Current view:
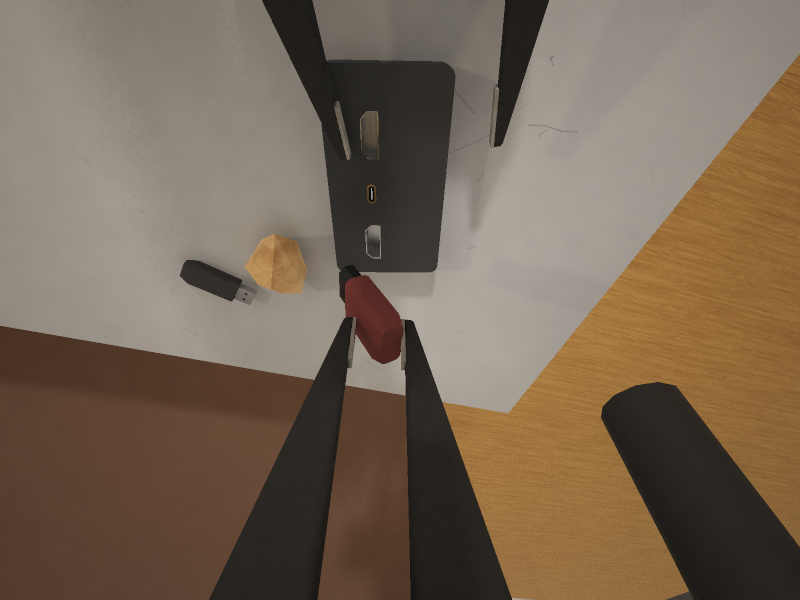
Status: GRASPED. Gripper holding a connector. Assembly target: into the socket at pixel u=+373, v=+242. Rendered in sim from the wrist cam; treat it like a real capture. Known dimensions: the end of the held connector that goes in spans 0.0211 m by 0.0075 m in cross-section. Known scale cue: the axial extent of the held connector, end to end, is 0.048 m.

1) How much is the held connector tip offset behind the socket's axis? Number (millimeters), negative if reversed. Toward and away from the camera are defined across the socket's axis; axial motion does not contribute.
+2.4

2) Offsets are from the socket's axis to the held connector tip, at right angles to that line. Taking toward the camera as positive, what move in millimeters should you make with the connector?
2.4 mm

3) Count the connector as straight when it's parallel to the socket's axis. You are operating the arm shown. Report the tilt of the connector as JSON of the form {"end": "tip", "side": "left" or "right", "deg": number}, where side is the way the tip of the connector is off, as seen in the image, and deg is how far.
{"end": "tip", "side": "left", "deg": 30}

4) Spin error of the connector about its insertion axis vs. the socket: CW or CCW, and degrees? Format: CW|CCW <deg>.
CW 3

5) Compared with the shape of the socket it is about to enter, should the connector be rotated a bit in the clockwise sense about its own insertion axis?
No

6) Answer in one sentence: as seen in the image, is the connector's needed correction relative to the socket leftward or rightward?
Its needed correction is rightward.

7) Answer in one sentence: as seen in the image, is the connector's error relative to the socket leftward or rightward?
Its error is leftward.
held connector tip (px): (346, 282)
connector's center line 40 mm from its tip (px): (382, 333)
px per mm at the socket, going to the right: 1.7
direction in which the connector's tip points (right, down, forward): [-0.50, -0.59, 0.64]
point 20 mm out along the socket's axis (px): (371, 259)
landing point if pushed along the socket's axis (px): (353, 242)
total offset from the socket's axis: 11.9 mm
